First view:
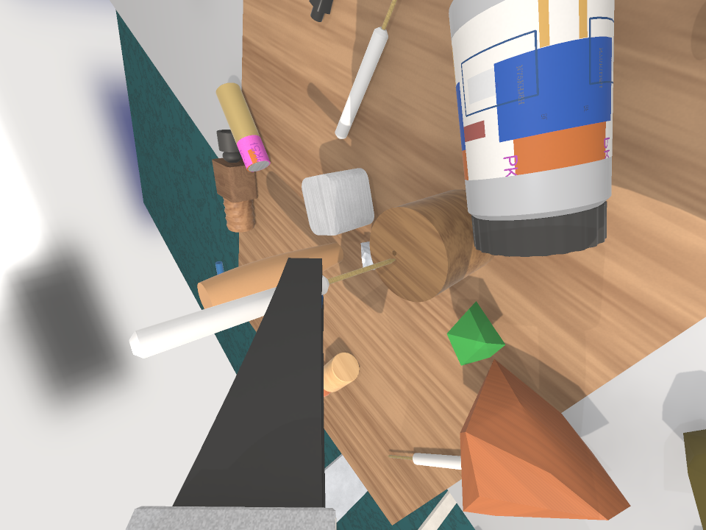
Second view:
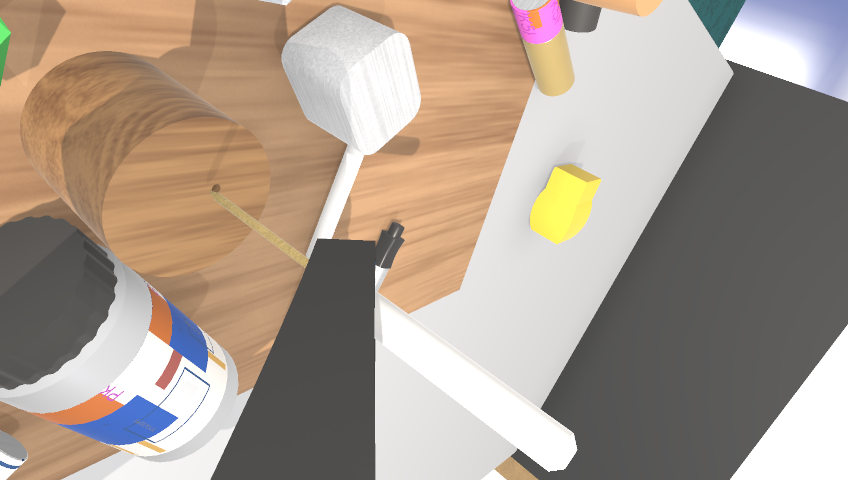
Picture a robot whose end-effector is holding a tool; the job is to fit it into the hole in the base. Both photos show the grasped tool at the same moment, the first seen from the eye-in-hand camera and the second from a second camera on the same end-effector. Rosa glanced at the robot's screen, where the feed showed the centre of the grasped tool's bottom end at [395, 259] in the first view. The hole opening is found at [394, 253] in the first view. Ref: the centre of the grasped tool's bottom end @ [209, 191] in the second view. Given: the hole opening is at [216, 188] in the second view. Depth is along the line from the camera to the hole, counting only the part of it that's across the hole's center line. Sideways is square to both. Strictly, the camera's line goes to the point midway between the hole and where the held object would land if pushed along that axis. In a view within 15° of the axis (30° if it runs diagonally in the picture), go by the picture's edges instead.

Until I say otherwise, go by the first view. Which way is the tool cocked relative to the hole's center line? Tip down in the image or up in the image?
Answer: Down
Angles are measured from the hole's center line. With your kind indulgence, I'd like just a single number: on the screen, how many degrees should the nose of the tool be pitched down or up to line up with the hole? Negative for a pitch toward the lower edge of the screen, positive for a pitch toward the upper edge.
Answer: +4°
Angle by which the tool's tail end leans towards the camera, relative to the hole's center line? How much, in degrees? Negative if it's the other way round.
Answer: -1
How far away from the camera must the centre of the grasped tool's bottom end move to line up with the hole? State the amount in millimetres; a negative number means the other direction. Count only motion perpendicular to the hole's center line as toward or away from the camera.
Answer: 1.0
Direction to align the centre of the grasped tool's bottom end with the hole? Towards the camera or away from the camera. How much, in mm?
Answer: 1.0 mm away
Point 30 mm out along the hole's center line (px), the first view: [344, 274]
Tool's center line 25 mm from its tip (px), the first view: [351, 273]
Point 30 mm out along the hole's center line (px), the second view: [291, 249]
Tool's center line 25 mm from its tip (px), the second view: [278, 242]
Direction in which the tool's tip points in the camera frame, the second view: [-0.77, -0.50, 0.40]
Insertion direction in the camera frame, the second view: [-0.73, -0.50, 0.47]
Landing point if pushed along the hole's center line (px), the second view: [205, 187]
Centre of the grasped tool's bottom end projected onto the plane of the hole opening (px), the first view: [398, 258]
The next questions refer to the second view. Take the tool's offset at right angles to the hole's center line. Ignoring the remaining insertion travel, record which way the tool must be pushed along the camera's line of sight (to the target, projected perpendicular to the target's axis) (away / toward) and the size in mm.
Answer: Away, 2.6 mm
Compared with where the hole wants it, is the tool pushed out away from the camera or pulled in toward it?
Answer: Pulled in
